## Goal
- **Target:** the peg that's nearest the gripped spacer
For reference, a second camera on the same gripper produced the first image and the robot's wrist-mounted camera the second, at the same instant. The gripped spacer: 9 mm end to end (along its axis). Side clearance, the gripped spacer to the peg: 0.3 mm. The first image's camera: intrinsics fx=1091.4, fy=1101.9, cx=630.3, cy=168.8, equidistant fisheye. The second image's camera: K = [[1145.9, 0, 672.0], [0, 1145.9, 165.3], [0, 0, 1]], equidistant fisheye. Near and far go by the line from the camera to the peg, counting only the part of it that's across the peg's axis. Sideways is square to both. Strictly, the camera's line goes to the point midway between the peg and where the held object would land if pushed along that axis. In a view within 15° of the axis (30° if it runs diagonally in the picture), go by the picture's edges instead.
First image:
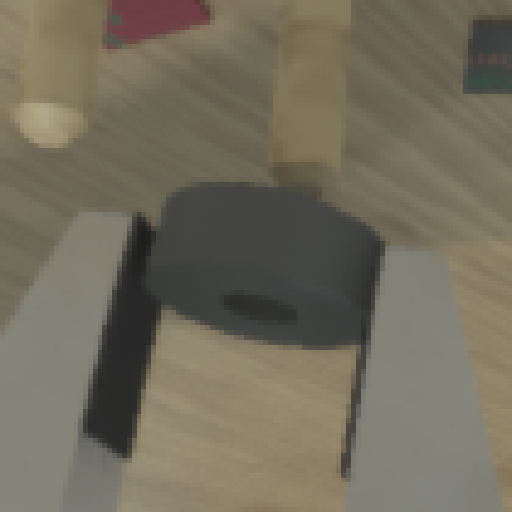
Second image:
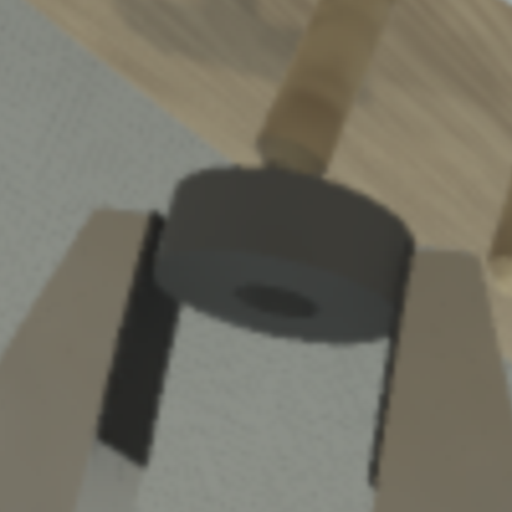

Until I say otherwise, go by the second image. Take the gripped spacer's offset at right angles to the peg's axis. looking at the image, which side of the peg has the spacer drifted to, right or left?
right

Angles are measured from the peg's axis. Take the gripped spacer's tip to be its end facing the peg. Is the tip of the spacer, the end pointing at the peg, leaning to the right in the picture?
No

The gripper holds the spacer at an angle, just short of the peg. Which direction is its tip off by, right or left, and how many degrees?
Left, 8 degrees
